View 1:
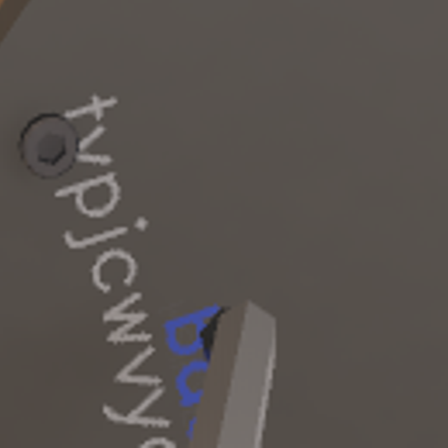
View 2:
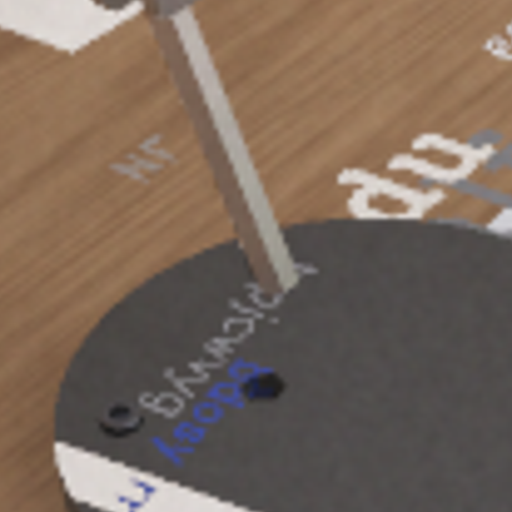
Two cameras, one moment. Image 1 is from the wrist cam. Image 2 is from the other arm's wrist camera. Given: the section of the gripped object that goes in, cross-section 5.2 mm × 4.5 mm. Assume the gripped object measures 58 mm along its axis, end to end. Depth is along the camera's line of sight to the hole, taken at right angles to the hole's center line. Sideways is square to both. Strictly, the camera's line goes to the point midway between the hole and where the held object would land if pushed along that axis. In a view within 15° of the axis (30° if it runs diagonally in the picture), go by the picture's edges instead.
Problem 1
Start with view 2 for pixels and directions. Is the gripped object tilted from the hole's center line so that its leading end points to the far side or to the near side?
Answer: Near side

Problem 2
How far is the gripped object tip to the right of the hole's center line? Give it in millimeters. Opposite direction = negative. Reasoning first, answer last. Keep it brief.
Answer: Leading end at [280, 287], hole at [263, 387]
Gap along the axis ≈ 10.9 mm
Pushed straight in, it lands at [285, 360]
Its miss has a component of 23.9 px right
Scale that way ≈ 8.51 px/mm
Offset = 23.9 / 8.51 = 2.8 mm
So: 2.8

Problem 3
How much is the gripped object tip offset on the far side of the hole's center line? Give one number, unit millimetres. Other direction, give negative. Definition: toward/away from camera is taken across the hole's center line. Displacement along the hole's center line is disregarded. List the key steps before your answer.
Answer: View 2: leading end at [280, 287], hole at [263, 387]
View 1: leading end at [248, 331], hole at [229, 338]
Let g be the gap along the axis, d the offset away from view 2's camera, and s the offset to the right in view 2
s ≈ 2.8 mm
In view 2 it looks 11.3 mm out along the axis: 0.76 g + 0.65 d - 0.01 s = 11.3
In view 1 it looks 0.4 mm out along the axis: 0.46 g - 0.86 d - 0.22 s = 0.4
Solving: g = 10.9 mm, d = 4.7 mm
So: 4.7

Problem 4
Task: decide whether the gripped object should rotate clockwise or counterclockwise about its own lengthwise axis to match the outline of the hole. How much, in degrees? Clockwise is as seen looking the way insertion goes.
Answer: 14° counterclockwise

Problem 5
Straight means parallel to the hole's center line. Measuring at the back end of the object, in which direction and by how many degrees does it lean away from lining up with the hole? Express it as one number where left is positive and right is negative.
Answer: +17°

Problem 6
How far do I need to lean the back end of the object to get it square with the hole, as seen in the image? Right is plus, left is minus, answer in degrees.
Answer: 17°
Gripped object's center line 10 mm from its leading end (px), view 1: [235, 396]
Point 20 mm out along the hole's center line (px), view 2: [252, 248]
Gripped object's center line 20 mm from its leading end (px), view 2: [217, 132]
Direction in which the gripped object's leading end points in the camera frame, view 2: [0.32, 0.85, 0.41]
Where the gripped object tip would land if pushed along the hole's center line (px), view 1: [214, 277]
